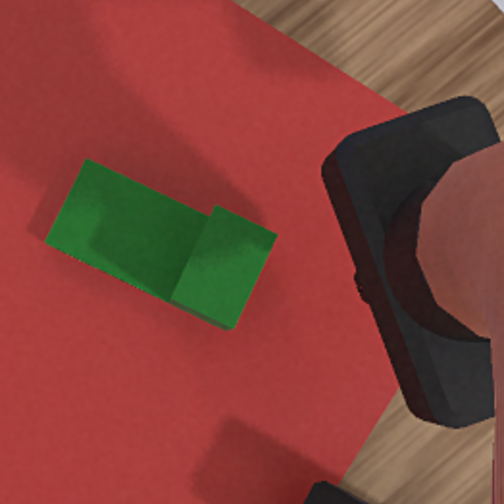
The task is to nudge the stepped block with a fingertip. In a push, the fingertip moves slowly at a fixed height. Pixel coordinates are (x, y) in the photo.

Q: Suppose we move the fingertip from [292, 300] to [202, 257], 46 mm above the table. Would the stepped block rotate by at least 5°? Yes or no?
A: No
